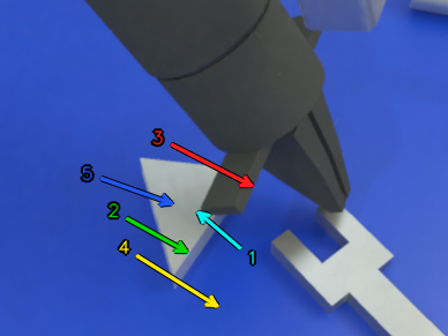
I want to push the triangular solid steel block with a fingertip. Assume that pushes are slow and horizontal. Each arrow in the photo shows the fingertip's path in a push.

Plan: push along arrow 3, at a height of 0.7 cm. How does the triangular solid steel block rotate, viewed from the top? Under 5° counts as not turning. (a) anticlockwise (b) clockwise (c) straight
b
